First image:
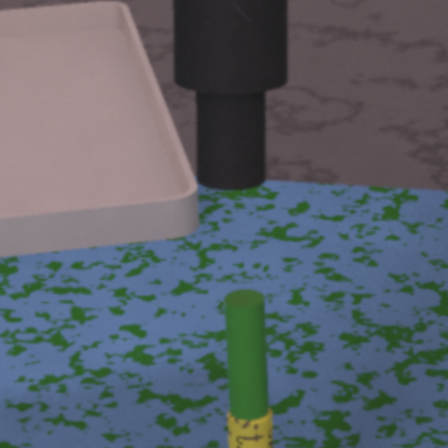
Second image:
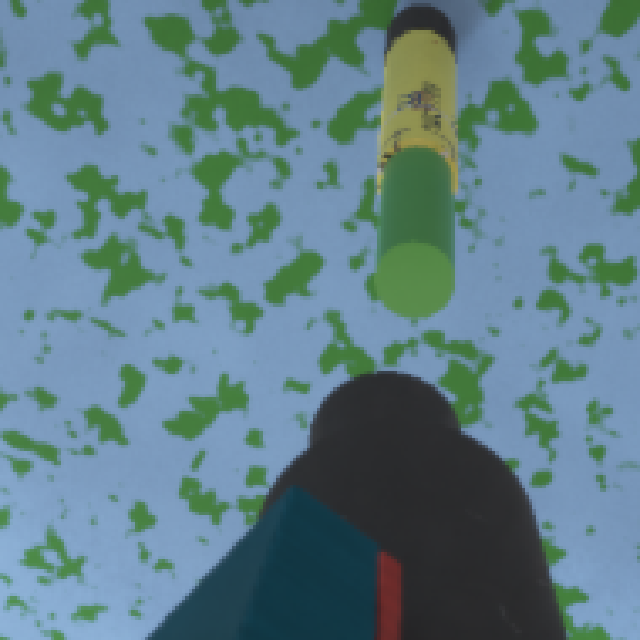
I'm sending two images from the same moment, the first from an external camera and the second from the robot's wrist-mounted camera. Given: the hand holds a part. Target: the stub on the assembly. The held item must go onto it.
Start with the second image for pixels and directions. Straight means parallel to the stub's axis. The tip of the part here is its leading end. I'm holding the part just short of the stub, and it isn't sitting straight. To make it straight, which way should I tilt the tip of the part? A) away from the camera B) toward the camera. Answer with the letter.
B
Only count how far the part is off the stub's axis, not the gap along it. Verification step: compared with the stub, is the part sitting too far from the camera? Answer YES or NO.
YES
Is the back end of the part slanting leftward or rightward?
It slants rightward.
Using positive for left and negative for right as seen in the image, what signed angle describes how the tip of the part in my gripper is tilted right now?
4°
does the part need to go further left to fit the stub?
no
